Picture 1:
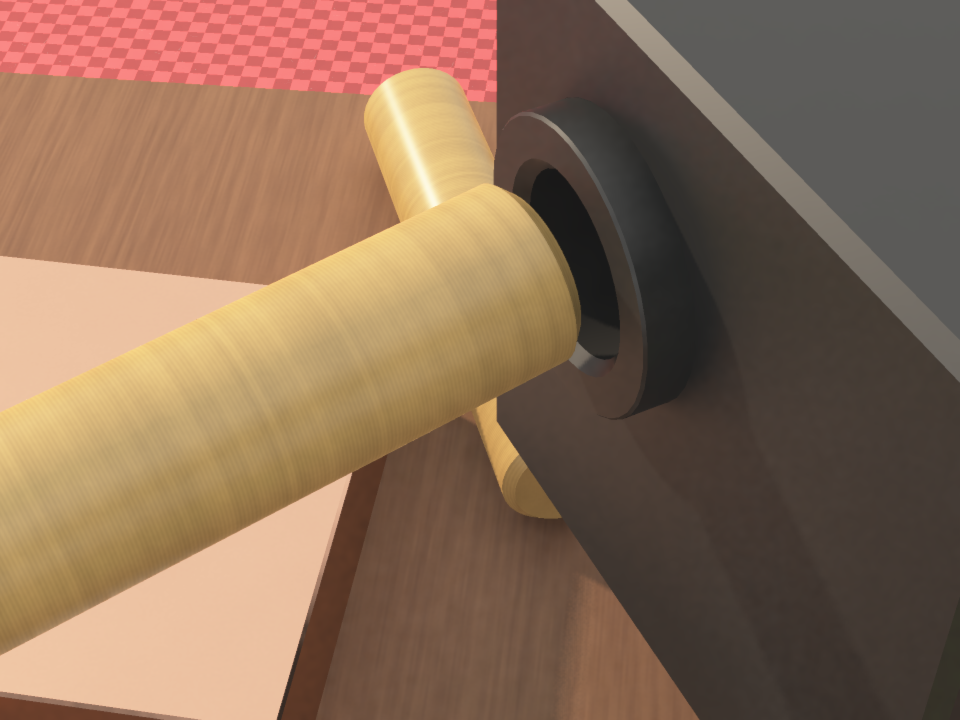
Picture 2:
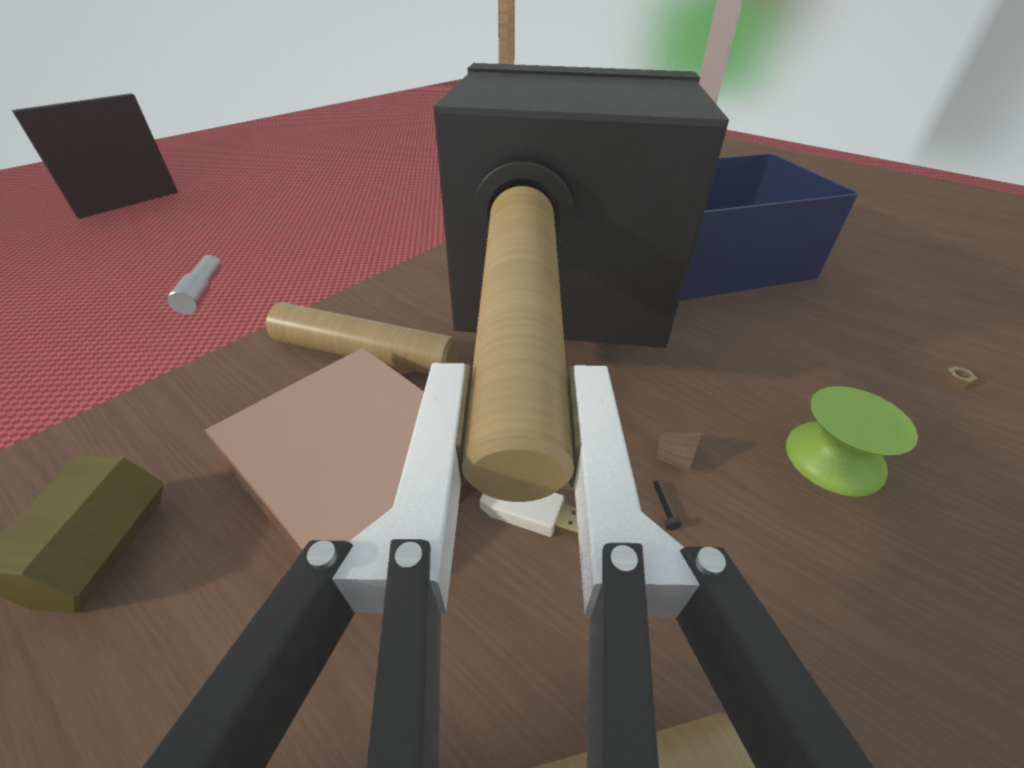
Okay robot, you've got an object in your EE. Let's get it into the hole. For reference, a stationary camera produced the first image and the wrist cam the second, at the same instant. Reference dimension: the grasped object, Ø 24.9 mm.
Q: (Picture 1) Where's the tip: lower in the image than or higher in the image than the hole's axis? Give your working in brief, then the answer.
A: Tip at [534, 267], hole at [563, 269]
Gap along the axis ≈ 4.2 mm
Pushed straight in, it lands at [564, 257]
Its miss has a component of 11.0 px up in the image
Scale that way ≈ 7.79 px/mm
Offset = 11.0 / 7.79 = 1.4 mm
So: Higher
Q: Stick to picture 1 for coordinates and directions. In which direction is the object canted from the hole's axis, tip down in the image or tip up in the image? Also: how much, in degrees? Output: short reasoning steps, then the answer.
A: Tip at [534, 267]
50 mm back along its center line: [182, 442]
If it were straight, that would be at [160, 394]
The difference has a component of 52.6 px down in the image
At about 8.45 px/mm, that's 52.6 / 8.45 = 6.2 mm
Its rear end leans asin(6.2 / 50) = 7° that way, so its tip points up in the image
So: Up, 7°
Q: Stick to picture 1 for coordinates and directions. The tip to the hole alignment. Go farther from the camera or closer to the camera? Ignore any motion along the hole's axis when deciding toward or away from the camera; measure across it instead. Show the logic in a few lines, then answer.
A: Picture 1: tip at [534, 267], hole at [563, 269]
Picture 2: tip at [522, 215], hole at [523, 215]
Let g be the gap along the axis, d the offset away from picture 1's camera, and s the offset downward in picture 1
s ≈ -1.4 mm
In picture 1 it looks 3.4 mm out along the axis: 0.93 g + 0.36 d = 3.4
In picture 2 it looks -0.2 mm out along the axis: 0.39 g + 0.79 d + 0.47 s = -0.2
Solving: g = 4.2 mm, d = -1.5 mm
So: Farther
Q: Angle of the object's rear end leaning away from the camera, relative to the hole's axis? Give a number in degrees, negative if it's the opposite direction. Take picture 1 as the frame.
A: -1
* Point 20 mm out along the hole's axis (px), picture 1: [422, 317]
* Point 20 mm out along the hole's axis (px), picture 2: [517, 237]
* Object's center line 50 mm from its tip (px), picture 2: [520, 288]
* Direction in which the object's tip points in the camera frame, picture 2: [0.01, -0.72, 0.70]
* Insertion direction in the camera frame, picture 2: [0.11, -0.66, 0.74]
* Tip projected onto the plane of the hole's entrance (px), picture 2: [523, 210]
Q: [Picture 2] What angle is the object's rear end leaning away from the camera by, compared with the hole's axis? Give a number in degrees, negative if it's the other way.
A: 3
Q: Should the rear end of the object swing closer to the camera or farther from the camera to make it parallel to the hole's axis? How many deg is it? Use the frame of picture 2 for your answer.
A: Closer, 3°
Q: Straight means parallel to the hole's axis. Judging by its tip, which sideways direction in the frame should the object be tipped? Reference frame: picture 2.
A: Right
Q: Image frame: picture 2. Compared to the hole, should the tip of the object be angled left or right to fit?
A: Right.
